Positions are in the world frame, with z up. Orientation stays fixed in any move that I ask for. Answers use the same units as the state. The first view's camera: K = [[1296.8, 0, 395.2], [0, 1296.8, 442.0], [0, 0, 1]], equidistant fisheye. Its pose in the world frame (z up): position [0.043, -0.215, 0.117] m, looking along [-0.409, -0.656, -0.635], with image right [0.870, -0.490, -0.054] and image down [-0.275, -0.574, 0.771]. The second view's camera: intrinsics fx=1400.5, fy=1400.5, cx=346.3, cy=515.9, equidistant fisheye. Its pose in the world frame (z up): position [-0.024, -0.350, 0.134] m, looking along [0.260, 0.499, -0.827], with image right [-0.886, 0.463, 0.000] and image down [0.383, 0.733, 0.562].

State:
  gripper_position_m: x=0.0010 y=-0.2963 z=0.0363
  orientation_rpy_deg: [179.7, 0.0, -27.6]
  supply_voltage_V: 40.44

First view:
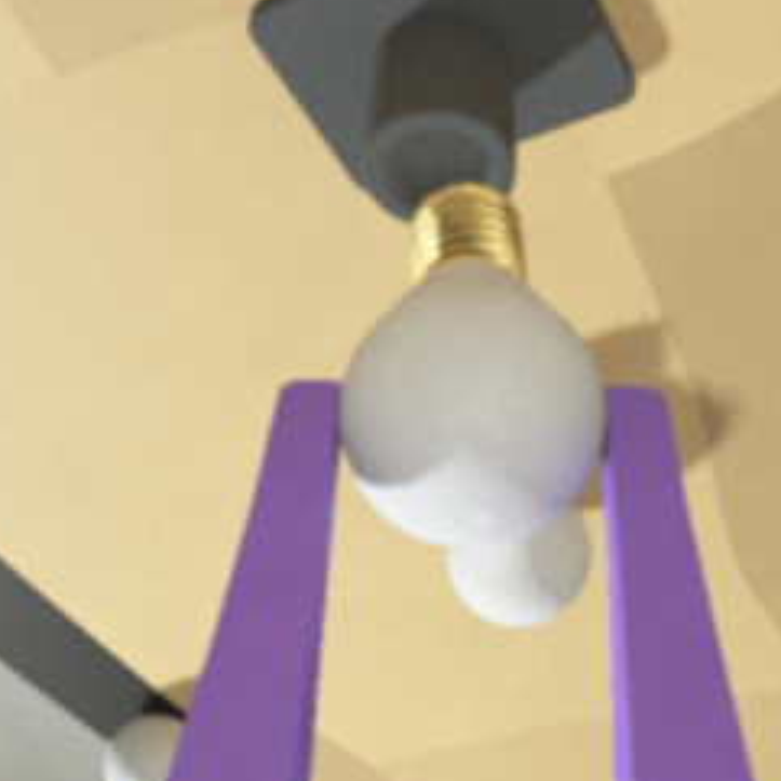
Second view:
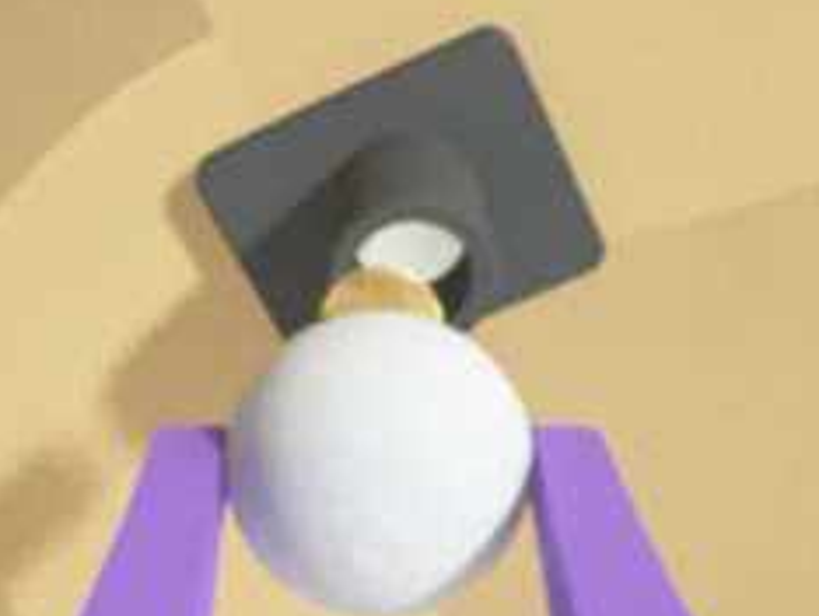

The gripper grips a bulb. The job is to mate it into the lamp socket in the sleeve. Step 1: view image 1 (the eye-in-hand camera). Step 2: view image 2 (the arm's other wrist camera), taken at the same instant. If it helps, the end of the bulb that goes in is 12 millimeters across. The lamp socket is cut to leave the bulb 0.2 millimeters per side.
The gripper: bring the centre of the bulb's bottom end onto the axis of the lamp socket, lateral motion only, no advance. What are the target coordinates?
x=-0.0022 y=-0.2949 z=0.0363

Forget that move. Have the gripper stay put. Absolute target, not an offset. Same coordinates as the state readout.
x=0.0010 y=-0.2963 z=0.0363
